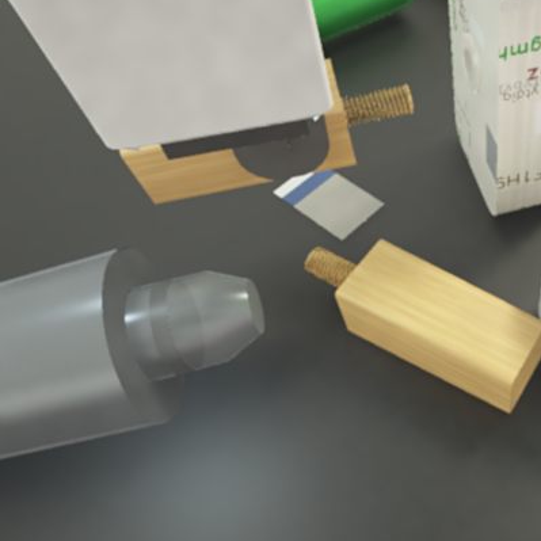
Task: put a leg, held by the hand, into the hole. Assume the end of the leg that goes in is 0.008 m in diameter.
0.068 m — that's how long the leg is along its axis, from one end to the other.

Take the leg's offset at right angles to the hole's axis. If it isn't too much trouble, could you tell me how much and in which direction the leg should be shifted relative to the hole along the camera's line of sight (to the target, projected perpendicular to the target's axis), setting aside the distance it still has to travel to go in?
5 mm away from the camera

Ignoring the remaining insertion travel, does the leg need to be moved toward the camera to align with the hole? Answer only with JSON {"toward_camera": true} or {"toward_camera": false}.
{"toward_camera": false}

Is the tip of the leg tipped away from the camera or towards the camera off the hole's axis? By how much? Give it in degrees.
0°
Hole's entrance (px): [468, 63]
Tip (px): [410, 98]
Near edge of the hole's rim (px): [471, 62]
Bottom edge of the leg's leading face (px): [413, 113]
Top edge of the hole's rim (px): [465, 47]
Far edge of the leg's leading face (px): [408, 99]
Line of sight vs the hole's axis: 77°
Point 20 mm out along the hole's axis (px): [398, 77]
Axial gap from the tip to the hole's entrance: 19 mm
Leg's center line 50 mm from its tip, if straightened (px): [215, 138]
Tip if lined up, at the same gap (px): [402, 76]
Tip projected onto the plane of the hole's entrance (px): [476, 85]
